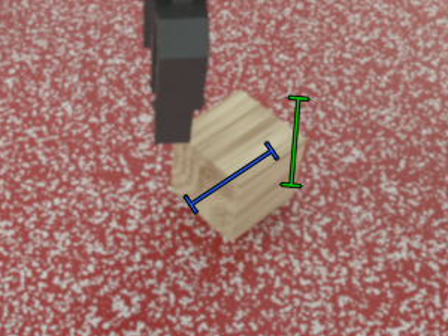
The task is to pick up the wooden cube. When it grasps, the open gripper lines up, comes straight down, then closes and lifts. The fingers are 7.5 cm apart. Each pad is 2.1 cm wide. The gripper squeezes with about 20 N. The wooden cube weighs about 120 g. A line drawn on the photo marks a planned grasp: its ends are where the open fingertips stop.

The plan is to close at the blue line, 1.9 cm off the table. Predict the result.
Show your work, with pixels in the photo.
Open fingertips: (190, 204) and (271, 150)
Way in: clear.
The fingers overlap it by 4.0 cm from their tips.
Width at the pads: 5.9 cm
Once gripped, the pads press on it head-on.
Weight: about 120 g
Center of mass: (235, 165), 0.1 cm horizontally from the middle of where it's gripped
The pads can hold that.
Answer: It's held firmly, and lifts cleanly.
